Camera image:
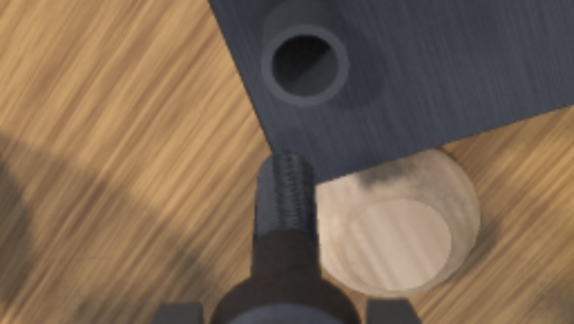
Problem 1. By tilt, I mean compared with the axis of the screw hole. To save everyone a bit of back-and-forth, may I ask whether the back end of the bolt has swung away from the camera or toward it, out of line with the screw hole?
Toward
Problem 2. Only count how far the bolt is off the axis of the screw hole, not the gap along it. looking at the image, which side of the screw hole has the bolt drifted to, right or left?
left
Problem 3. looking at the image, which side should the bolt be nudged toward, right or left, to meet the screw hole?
right
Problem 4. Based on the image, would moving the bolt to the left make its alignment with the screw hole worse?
Yes
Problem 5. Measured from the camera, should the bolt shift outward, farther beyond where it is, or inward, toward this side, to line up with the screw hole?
Inward
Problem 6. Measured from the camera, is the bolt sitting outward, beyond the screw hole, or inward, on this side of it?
Outward
